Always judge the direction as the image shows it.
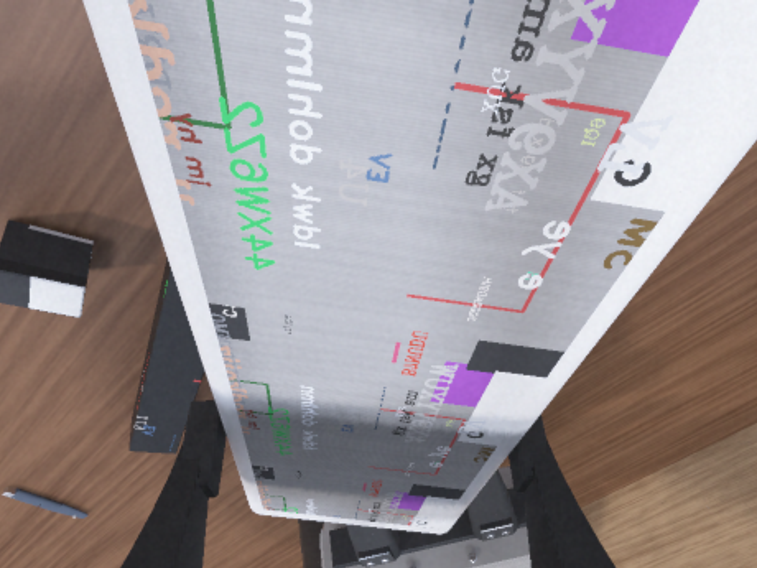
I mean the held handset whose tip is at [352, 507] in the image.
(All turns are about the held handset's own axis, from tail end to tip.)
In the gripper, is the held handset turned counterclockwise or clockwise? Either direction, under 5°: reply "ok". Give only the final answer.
Clockwise
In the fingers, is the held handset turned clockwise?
Yes
